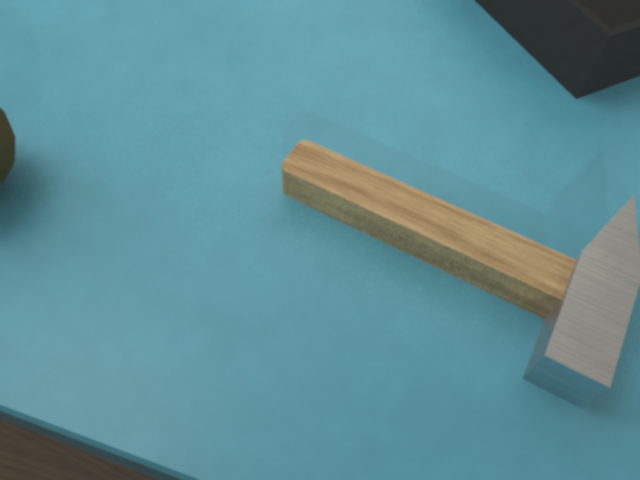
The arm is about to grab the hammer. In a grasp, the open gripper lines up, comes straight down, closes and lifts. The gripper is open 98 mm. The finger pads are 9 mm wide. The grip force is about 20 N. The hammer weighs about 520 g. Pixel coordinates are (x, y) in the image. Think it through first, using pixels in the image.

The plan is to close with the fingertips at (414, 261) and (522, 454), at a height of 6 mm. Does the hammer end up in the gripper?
Way in: a finger hits the hammer at (427, 238).
Answer: No
